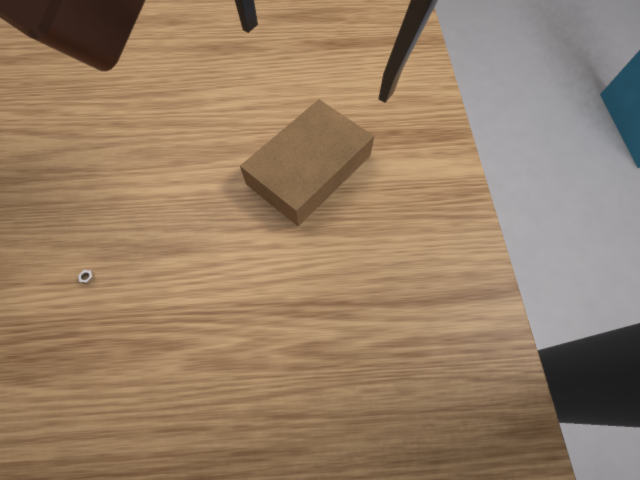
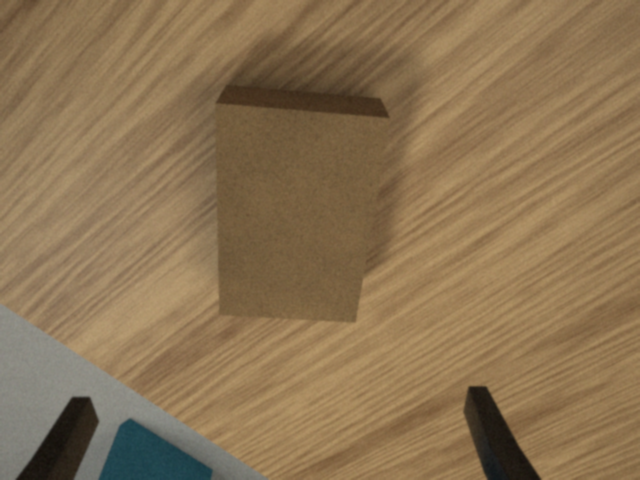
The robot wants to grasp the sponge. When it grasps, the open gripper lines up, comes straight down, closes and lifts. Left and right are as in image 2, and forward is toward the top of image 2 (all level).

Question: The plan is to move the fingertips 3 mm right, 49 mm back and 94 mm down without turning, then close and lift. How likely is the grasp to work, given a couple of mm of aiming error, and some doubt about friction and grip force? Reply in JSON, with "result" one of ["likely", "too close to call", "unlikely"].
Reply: {"result": "unlikely"}

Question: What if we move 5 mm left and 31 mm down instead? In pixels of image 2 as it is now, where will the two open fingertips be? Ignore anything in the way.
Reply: (114, 331) and (423, 324)

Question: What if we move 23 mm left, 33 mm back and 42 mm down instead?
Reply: (95, 379) and (360, 372)

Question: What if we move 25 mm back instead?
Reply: (115, 466) and (452, 457)
